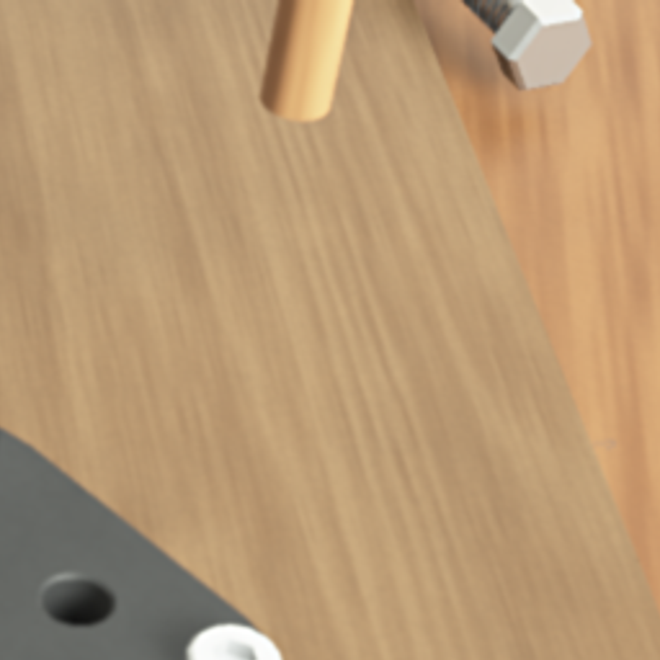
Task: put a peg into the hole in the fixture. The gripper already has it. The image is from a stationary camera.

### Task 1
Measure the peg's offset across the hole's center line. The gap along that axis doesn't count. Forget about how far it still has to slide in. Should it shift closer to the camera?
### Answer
Yes
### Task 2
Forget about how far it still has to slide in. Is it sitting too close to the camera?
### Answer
No
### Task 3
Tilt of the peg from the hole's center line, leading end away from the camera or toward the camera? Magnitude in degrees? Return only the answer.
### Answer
0°
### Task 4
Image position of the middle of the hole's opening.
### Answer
(77, 599)
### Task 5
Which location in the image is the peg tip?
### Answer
(294, 101)
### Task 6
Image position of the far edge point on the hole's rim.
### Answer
(81, 576)
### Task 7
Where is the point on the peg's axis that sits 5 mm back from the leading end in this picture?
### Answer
(308, 31)
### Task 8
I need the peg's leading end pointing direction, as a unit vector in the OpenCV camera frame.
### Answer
[-0.06, 0.71, 0.70]
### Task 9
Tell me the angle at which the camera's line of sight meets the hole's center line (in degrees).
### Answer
48°
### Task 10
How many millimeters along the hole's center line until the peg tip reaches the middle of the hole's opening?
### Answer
41.2 mm
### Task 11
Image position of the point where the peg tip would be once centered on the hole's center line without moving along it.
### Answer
(151, 114)
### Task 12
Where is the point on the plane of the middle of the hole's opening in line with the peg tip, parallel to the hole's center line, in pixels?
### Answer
(200, 583)
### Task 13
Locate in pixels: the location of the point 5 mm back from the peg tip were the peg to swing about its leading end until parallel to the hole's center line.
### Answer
(307, 31)
